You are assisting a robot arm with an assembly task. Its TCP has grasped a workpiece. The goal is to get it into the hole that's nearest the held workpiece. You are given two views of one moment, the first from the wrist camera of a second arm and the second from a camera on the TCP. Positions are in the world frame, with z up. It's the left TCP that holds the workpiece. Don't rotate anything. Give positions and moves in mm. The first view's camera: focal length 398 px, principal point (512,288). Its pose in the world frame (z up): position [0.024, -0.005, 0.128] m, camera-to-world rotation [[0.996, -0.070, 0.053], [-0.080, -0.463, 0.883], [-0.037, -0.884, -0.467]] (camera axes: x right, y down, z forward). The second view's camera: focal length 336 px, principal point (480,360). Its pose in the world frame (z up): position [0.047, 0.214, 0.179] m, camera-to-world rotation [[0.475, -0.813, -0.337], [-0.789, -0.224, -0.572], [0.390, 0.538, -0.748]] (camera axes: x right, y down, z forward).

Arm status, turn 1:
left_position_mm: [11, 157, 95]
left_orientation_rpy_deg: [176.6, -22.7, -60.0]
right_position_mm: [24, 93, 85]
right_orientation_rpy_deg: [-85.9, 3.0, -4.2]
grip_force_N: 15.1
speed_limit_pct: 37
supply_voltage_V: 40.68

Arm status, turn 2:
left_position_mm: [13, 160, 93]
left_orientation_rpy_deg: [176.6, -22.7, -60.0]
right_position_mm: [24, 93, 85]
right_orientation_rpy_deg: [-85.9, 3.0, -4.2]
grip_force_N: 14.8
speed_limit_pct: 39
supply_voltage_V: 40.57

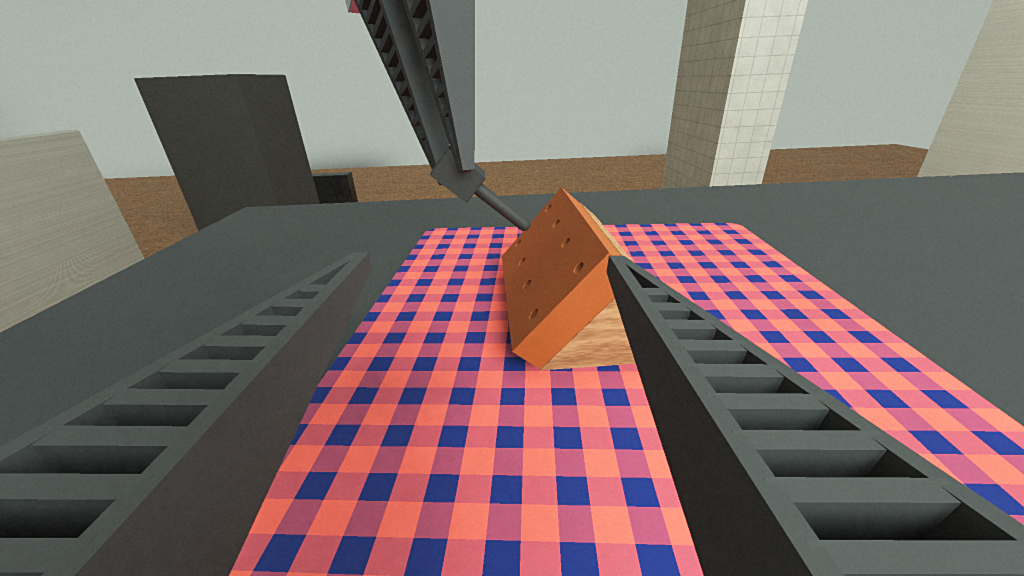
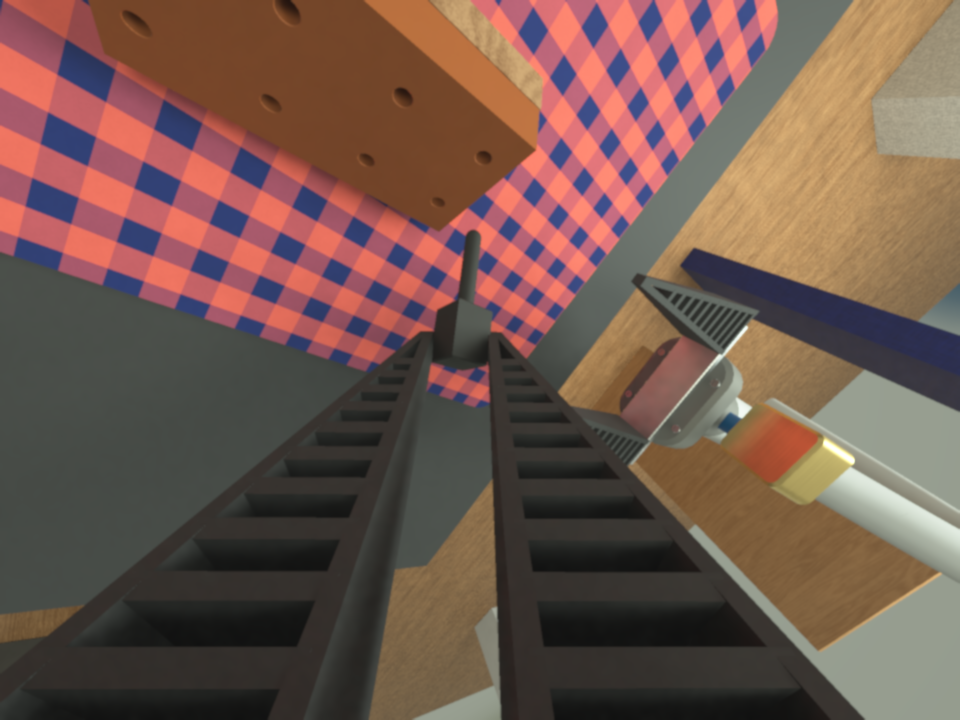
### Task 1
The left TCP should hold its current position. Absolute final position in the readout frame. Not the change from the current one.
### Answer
[13, 160, 93]
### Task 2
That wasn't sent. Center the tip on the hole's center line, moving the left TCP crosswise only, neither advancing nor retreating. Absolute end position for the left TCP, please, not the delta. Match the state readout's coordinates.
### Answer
[13, 160, 93]
